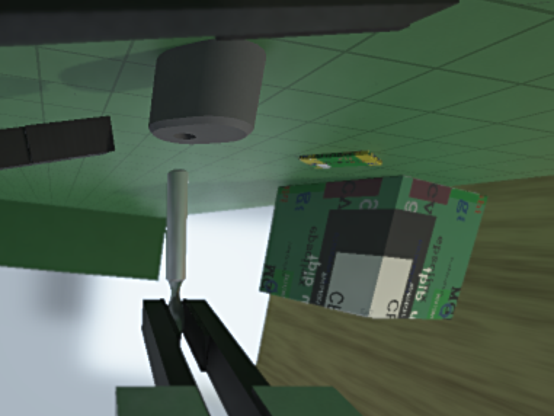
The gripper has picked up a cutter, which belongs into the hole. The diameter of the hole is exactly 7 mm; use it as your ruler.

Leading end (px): [177, 171]
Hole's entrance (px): [184, 136]
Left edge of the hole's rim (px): [173, 135]
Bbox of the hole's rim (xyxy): [173, 133, 196, 139]
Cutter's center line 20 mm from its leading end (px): [176, 236]
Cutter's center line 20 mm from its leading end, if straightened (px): [168, 236]
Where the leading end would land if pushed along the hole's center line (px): [182, 135]
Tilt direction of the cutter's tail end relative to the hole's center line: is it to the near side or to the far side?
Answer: Near side
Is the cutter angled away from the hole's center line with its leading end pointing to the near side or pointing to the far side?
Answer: Far side
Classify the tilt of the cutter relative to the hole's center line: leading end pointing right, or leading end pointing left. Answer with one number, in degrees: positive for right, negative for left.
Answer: -7
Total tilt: 9°
